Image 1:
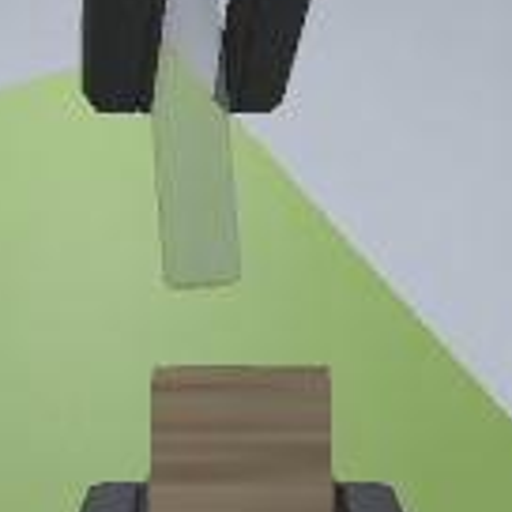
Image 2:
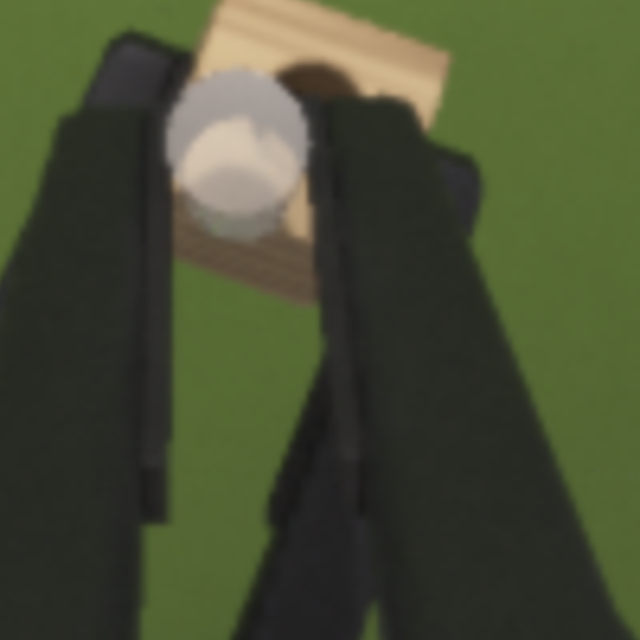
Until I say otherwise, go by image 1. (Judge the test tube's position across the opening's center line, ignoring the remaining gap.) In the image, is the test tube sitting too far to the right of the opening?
No
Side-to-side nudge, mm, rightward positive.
5 mm
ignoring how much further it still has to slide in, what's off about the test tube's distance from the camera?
it's too close
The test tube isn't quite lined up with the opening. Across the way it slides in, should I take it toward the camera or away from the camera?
away
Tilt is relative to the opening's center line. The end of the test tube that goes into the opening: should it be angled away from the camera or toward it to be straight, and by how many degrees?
Toward the camera, 4°
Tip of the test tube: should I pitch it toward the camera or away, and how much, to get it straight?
Toward, 4°
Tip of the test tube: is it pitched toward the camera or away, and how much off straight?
Away, 4°
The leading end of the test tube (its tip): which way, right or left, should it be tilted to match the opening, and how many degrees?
Left, 5°
